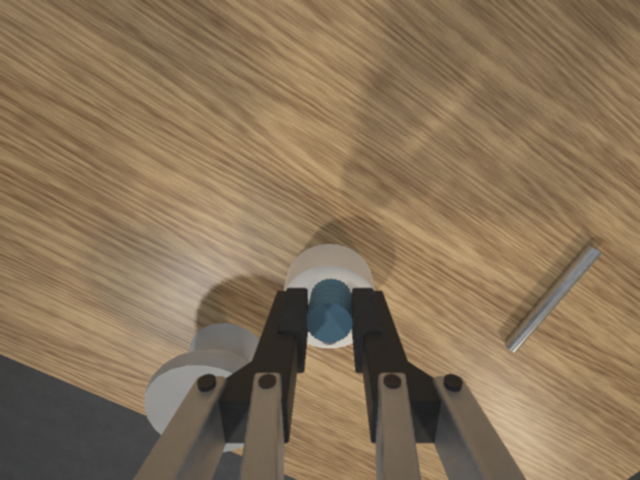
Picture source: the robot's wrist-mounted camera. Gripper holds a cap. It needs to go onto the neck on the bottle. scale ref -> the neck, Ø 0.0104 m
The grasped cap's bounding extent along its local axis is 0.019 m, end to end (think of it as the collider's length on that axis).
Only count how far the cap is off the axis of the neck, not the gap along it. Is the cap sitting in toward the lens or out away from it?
in
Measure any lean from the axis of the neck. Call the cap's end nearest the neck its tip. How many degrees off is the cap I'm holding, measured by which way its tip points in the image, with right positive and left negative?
2°
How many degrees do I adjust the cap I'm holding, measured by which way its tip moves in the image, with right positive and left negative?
-2°
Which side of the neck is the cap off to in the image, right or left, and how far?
Right, 0.9 mm
